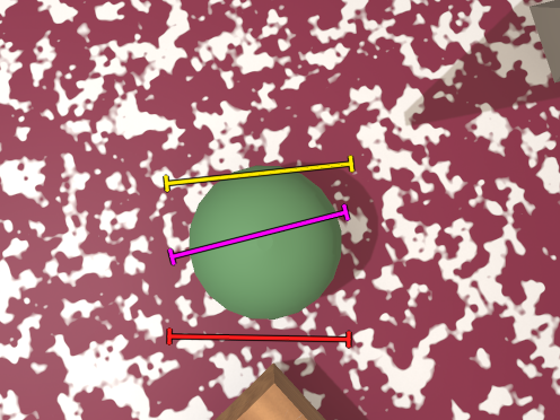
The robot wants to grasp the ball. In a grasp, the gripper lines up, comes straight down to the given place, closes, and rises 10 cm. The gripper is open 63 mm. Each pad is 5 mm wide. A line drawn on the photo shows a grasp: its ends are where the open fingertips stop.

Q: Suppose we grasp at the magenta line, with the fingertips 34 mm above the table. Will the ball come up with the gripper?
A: Yes.
